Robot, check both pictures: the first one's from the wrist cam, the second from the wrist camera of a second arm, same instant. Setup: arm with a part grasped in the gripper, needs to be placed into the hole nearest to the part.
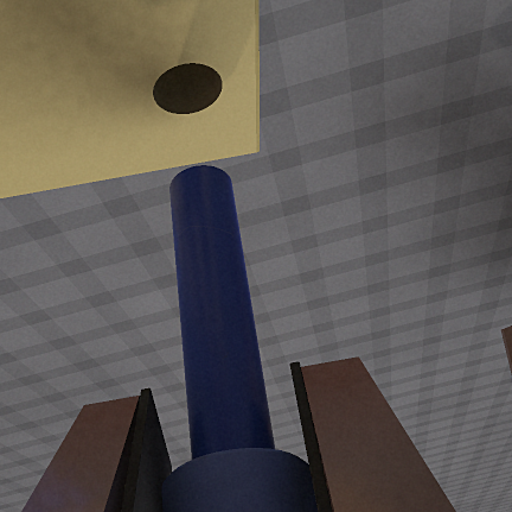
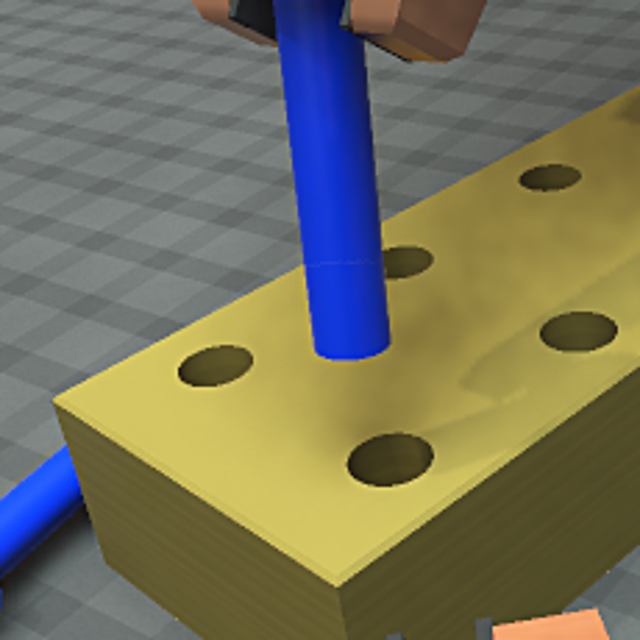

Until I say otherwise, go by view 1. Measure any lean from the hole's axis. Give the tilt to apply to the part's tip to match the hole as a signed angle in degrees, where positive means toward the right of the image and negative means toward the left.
-4°

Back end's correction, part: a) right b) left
a

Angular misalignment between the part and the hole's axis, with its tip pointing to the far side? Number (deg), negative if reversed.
+8

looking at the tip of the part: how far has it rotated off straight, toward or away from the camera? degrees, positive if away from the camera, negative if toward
+8°

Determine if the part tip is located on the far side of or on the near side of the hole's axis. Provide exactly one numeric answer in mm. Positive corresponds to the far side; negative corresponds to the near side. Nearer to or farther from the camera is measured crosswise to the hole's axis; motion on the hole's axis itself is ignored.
+1.8

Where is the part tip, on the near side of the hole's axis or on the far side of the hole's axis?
Far side
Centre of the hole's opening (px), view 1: [187, 89]
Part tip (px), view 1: [200, 187]
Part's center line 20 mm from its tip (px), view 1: [215, 308]
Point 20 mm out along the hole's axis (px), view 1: [211, 197]
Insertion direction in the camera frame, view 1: [-0.18, -0.82, 0.54]
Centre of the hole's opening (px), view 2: [390, 459]
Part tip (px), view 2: [352, 344]
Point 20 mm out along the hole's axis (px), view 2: [367, 315]
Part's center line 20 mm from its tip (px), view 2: [334, 171]
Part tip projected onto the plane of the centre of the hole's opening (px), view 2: [372, 463]
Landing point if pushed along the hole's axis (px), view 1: [182, 99]

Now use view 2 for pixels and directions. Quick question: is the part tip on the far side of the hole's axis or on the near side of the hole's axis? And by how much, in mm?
Near side, 0.3 mm
